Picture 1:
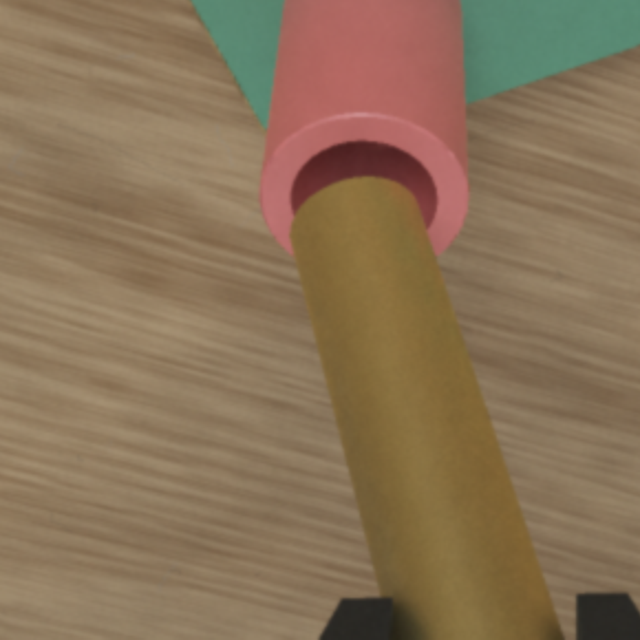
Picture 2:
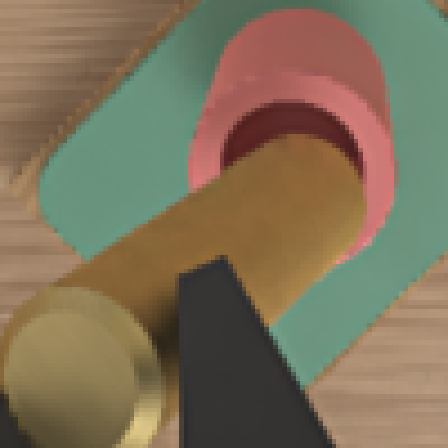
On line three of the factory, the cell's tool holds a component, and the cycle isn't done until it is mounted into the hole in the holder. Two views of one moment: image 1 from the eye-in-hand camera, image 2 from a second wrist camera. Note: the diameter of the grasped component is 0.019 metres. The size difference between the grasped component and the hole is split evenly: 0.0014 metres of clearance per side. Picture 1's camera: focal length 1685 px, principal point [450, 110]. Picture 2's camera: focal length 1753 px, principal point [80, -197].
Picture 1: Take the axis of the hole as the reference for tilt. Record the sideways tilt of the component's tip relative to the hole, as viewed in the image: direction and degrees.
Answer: Left, 14.1°
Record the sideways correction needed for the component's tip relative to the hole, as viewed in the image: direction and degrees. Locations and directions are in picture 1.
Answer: Right, 14.1°
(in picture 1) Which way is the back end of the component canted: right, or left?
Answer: It's canted right.
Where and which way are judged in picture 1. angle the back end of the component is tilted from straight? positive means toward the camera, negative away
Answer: -7.1°
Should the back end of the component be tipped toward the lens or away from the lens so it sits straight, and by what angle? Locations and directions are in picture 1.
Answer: Toward the lens, 7.1°
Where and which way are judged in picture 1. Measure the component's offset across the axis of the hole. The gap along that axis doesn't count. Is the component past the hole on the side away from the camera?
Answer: No
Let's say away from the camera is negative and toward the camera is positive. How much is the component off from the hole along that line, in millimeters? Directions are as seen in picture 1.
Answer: +2.4 mm
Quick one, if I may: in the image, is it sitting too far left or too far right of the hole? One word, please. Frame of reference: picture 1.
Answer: left
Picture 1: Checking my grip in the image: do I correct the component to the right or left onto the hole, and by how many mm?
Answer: Right, 1.6 mm
